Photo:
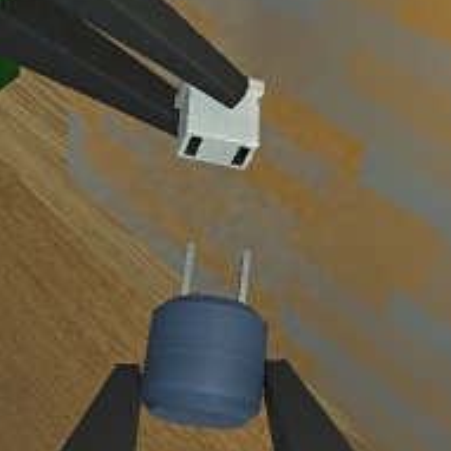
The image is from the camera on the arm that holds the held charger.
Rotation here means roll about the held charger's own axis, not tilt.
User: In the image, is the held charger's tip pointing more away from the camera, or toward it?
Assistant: Away
